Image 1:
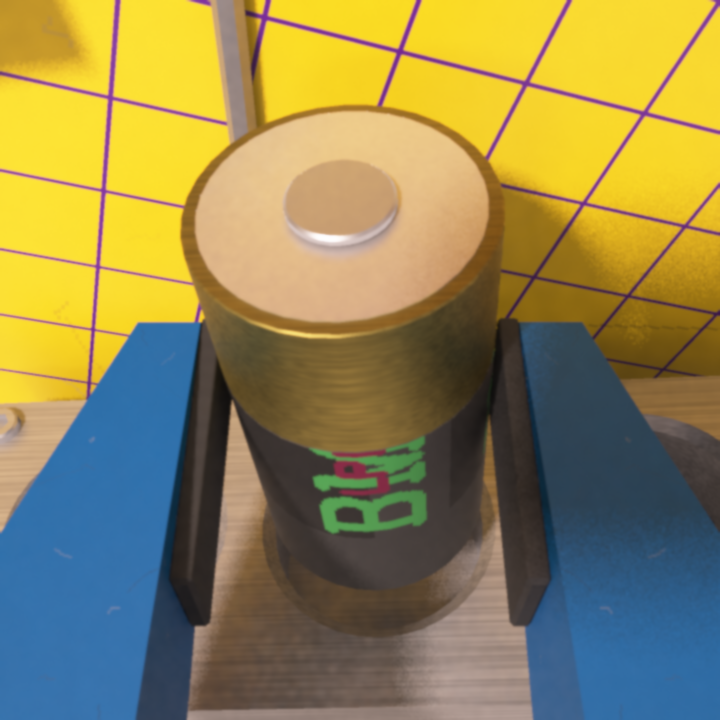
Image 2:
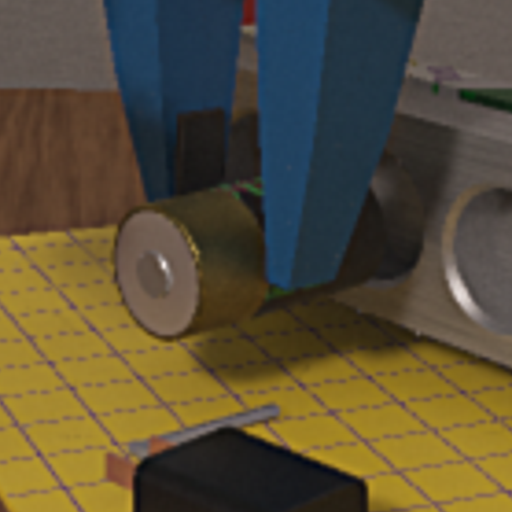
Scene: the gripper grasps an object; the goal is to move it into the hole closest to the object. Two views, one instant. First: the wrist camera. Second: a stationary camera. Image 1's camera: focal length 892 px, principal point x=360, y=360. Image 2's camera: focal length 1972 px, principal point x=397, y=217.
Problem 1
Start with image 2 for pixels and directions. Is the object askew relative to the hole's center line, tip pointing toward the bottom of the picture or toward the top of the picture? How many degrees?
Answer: 0°
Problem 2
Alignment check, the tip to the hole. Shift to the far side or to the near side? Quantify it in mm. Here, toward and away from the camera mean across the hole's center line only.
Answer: 0 mm
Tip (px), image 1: x=375, y=490
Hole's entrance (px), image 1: x=378, y=521
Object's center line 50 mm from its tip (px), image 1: x=349, y=278
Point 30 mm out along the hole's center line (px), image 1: x=366, y=426
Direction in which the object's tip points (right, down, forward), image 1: [0.07, 0.59, 0.81]
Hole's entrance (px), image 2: x=370, y=216
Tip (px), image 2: x=340, y=224
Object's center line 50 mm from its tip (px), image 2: x=191, y=264
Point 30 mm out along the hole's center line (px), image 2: x=286, y=238
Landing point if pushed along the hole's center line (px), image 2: x=370, y=217
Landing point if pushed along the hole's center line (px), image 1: x=379, y=520
